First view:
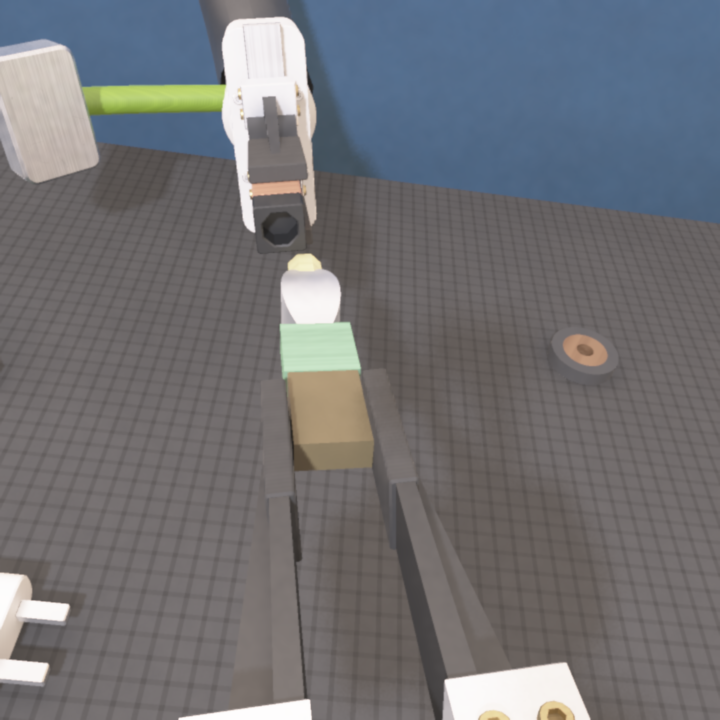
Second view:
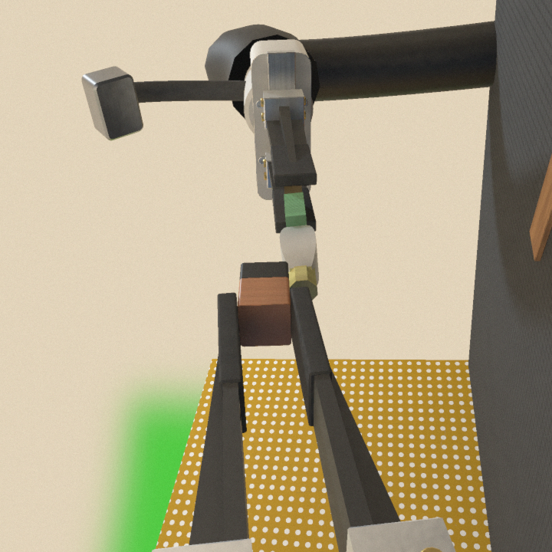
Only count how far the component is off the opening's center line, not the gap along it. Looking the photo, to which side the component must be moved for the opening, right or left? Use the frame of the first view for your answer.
Left

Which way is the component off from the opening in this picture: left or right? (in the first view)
right

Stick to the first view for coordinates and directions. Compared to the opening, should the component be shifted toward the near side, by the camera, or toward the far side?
Toward the near side, 12.8 mm.

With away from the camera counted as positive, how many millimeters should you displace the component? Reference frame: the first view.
-12.8 mm

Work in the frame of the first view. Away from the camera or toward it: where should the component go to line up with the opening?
Toward it
